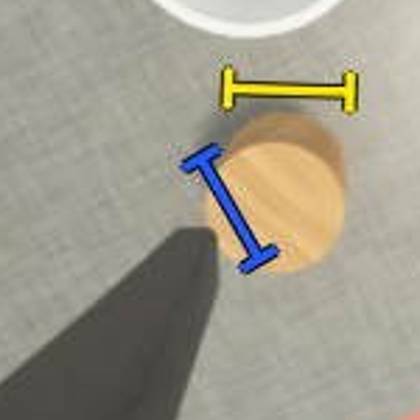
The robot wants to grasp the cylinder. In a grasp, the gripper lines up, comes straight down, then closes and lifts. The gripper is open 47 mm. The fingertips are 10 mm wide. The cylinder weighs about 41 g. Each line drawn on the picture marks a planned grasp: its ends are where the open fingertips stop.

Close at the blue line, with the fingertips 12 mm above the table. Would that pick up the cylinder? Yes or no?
No
